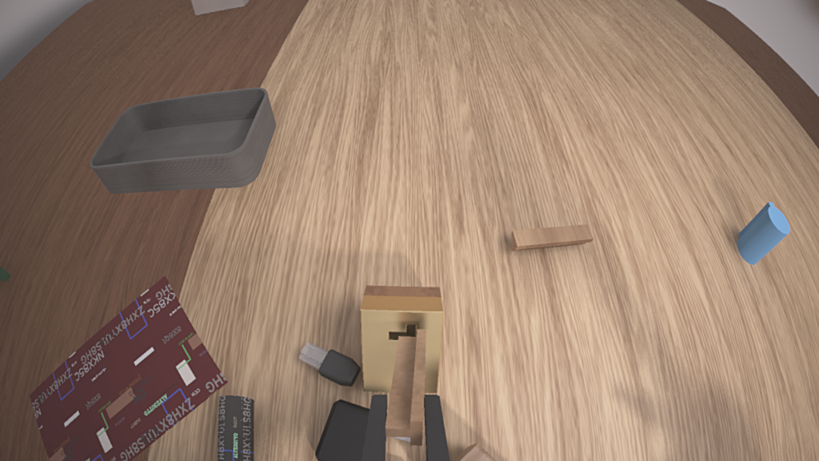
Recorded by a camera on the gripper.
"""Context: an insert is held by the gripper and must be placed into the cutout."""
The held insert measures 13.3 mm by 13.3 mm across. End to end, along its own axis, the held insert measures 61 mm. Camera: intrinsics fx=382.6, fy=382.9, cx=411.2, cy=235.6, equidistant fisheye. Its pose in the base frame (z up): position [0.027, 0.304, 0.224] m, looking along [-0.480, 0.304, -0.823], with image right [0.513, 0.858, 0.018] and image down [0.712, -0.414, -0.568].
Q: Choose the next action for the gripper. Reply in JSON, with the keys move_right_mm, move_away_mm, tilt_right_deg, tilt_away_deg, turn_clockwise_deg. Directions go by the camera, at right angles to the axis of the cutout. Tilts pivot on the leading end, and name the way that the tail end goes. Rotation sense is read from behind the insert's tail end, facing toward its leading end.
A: {"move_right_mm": -5.1, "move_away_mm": 2.1, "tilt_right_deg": 3, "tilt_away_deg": -2, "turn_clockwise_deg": 1}

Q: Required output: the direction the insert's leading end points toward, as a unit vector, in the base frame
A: [-0.65, 0.46, -0.60]

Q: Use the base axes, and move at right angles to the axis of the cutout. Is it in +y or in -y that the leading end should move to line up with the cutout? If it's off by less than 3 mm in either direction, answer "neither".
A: -y

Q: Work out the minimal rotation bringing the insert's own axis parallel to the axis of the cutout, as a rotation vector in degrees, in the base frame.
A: [-3, -1, 2]
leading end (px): [412, 340]
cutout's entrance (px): [402, 336]
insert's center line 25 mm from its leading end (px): [409, 372]
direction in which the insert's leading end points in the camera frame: [0.05, -0.31, 0.95]

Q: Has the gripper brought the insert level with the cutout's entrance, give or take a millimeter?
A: no
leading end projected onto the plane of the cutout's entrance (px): [412, 333]
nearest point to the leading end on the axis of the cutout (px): [401, 343]
